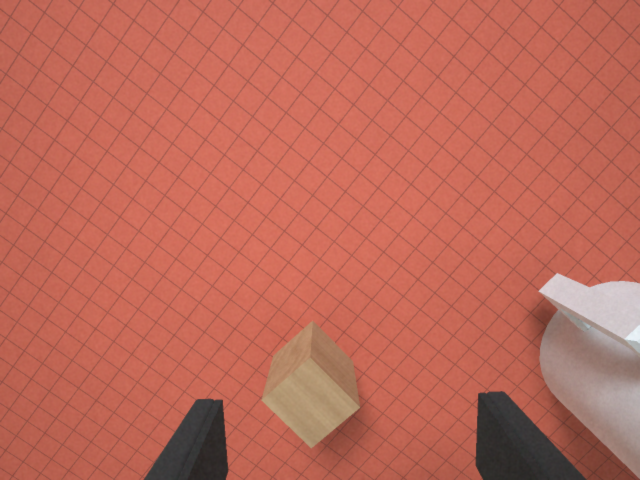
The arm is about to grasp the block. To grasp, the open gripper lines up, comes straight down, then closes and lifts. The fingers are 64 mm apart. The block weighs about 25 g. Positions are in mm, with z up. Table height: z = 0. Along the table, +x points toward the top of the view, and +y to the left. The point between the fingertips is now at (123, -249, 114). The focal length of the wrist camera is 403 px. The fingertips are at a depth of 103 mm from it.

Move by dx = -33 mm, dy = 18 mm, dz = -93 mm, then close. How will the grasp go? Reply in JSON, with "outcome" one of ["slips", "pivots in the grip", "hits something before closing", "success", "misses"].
{"outcome": "success"}
